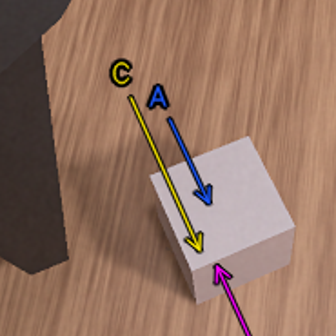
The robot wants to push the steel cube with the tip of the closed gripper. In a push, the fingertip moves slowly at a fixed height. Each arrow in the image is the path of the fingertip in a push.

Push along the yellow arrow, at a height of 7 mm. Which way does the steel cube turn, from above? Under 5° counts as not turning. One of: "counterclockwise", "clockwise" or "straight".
counterclockwise
